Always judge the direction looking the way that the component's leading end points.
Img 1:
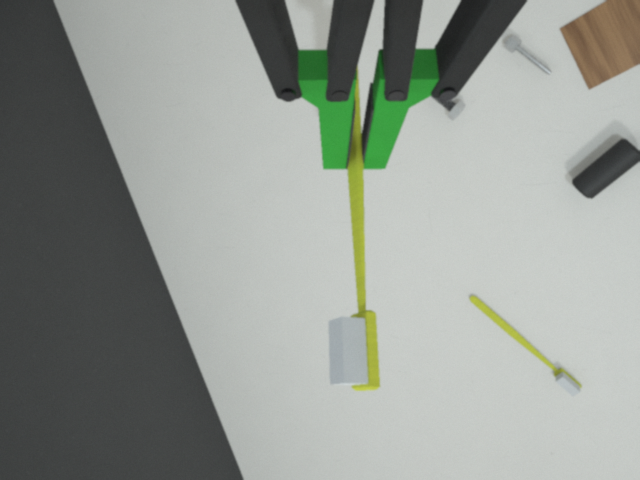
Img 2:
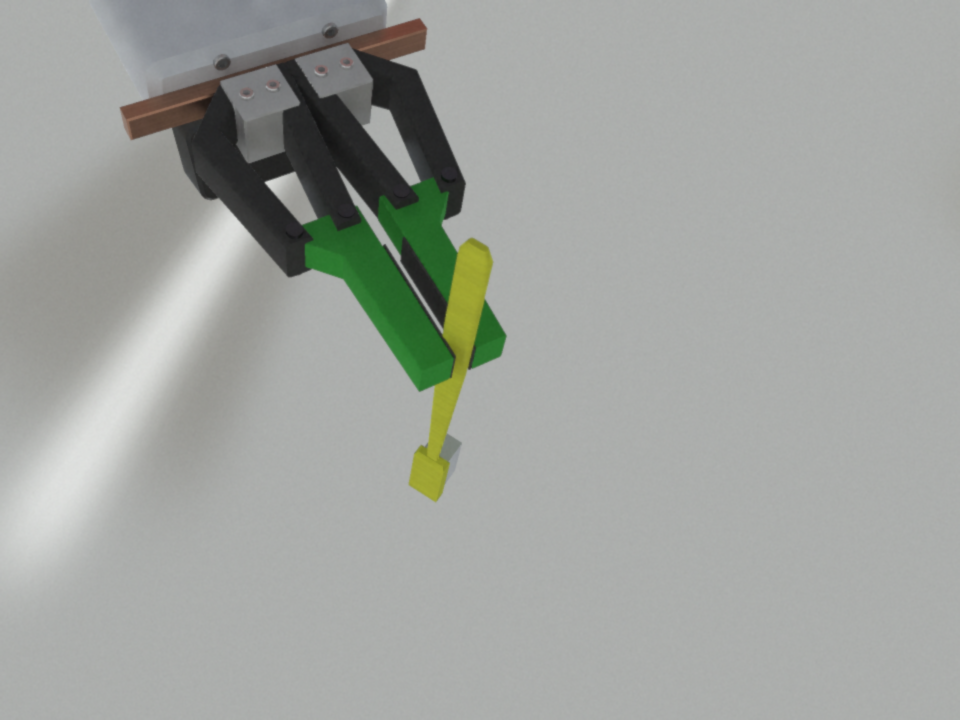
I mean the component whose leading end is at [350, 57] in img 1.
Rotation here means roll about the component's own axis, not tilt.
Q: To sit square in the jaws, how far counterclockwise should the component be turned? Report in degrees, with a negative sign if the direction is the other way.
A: 28
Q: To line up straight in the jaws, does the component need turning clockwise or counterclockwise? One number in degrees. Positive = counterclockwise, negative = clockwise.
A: 28
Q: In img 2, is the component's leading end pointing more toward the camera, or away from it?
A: toward
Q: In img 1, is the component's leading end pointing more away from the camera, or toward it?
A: away
